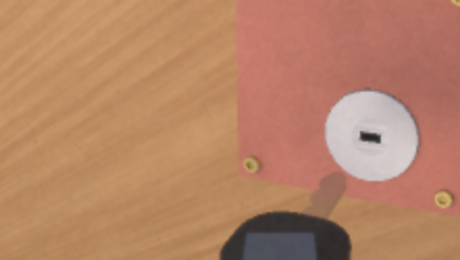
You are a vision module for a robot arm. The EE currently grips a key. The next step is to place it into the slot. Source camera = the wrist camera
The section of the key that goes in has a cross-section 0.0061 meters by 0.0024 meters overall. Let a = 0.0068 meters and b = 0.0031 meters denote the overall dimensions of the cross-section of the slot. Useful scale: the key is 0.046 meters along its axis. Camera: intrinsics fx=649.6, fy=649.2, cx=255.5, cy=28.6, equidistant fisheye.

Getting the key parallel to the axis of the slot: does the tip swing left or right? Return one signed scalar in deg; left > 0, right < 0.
0
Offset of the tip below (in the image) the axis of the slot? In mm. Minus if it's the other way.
-3.3
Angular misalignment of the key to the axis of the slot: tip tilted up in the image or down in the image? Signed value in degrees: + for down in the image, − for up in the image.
-8
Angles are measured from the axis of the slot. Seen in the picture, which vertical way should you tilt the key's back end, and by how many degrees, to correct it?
Up, 8°
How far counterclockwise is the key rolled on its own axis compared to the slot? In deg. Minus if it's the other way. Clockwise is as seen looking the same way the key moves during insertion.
0
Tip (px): [339, 175]
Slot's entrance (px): [370, 137]
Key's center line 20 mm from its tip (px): [309, 220]
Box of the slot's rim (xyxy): [359, 131, 381, 143]
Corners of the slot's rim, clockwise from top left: [359, 131], [381, 134], [380, 143], [359, 140]
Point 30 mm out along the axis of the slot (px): [337, 177]
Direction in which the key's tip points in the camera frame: [0.44, -0.34, 0.83]
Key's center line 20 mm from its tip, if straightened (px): [309, 210]
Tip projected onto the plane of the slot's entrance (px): [378, 128]
